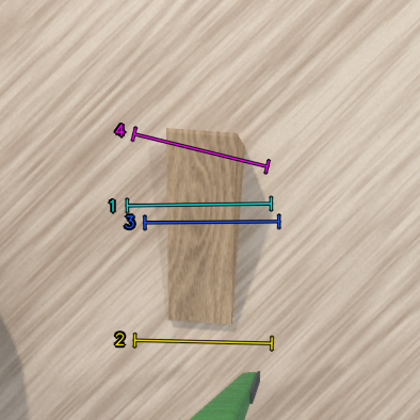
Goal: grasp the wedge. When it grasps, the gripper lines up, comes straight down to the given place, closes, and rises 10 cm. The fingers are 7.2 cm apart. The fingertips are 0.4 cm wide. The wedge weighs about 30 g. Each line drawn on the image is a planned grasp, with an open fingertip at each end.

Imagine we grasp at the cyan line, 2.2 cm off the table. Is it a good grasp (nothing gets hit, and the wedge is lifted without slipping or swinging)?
No.
